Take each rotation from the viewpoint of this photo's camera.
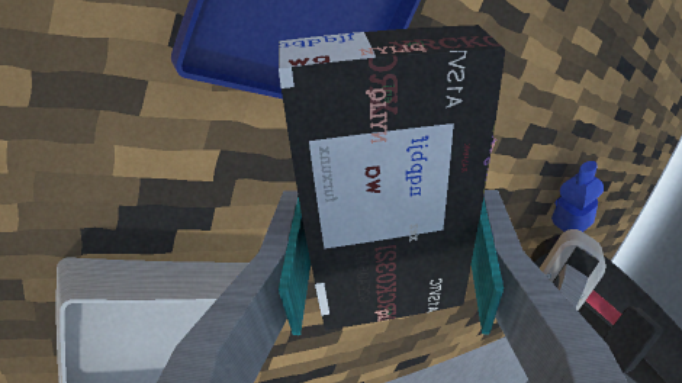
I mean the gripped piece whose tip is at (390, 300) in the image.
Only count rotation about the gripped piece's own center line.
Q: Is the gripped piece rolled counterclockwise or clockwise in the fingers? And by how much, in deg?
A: 12° counterclockwise
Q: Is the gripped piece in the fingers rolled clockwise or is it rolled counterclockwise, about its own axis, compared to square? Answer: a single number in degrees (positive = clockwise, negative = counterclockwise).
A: -12
